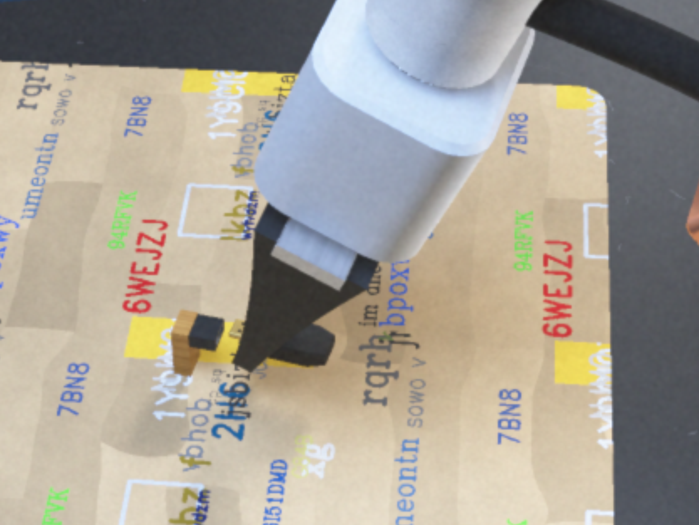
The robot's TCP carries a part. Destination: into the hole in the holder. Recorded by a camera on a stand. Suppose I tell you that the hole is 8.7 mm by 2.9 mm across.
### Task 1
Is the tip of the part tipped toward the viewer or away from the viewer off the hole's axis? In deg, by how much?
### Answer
3 degrees away
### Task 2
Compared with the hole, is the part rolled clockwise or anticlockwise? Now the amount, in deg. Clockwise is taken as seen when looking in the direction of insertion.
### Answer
Unclear from this view: probably between 26 degrees clockwise and 7 degrees anticlockwise. I'd look again from closer, or from another side.
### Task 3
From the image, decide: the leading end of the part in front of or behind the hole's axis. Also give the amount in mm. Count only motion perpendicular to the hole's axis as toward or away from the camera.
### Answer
Hard to tell from this view: somewhere between 5.0 mm in front and 7.0 mm behind. A closer look or another angle would help.
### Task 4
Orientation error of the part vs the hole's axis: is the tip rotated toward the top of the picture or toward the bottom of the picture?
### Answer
up
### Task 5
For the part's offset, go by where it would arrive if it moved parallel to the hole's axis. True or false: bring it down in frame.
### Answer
True
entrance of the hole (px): [219, 335]
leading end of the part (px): [232, 327]
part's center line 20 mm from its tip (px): [286, 340]
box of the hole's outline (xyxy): [216, 325, 223, 345]
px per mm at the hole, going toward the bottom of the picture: 2.9
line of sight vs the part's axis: 74 degrees
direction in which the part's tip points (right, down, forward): [-0.94, -0.24, 0.26]
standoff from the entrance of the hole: 3.0 mm
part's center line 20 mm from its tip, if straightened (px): [287, 337]
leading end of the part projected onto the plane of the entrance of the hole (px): [224, 326]
